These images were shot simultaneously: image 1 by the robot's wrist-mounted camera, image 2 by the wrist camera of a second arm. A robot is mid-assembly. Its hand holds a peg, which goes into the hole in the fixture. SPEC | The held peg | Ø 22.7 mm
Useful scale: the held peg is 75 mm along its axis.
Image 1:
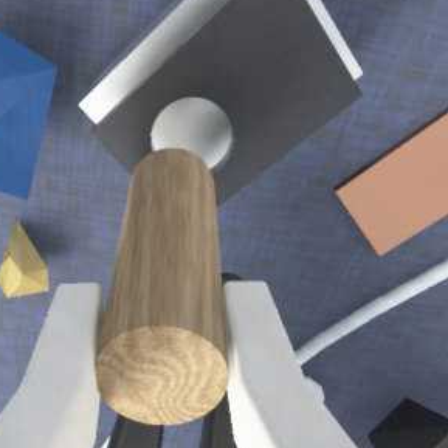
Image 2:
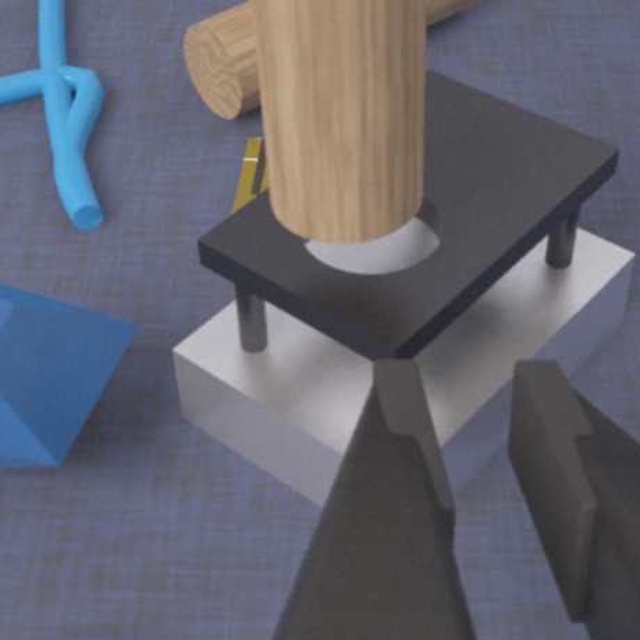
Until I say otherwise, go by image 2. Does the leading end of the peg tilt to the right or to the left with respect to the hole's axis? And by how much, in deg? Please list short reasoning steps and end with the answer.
Leading end at (346, 194)
30 mm back along its center line: (339, 15)
If it were straight, that would be at (344, 13)
The difference has a component of 5.6 px to the left
At about 7.58 px/mm, that's 5.6 / 7.58 = 0.7 mm
Its back end leans asin(0.7 / 30) = 1° that way, so its leading end points to the right
Final answer: 1 degree right

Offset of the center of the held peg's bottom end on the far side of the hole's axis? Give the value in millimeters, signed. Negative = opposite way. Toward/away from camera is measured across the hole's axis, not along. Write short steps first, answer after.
Image 2: leading end at (346, 194), hole at (371, 226)
Image 1: leading end at (172, 189), hole at (192, 141)
Let g be the gap along the axis, d the offset away from image 2's camera, and s the offset to the right in image 2
s ≈ -3.9 mm
In image 2 it looks 4.8 mm out along the axis: 0.77 g + 0.64 d + 0.01 s = 4.8
In image 1 it looks 11.7 mm out along the axis: 0.33 g - 0.91 d + 0.27 s = 11.7
Solving: g = 13.8 mm, d = -9.0 mm
Final answer: -9.0

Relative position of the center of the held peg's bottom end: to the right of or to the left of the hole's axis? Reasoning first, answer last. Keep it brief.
Leading end at (346, 194), hole at (371, 226)
Gap along the axis ≈ 13.7 mm
Pushed straight in, it lands at (346, 263)
Its miss has a component of 24.4 px to the left
Scale that way ≈ 6.31 px/mm
Offset = 24.4 / 6.31 = 3.9 mm
Final answer: left
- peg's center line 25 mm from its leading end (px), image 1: (169, 234)
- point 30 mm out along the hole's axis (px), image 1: (195, 185)
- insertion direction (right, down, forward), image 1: [-0.01, -0.65, 0.76]
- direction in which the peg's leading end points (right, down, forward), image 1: [0.02, -0.65, 0.76]
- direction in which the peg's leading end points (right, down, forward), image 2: [0.07, 0.69, 0.73]
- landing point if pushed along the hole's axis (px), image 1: (172, 169)
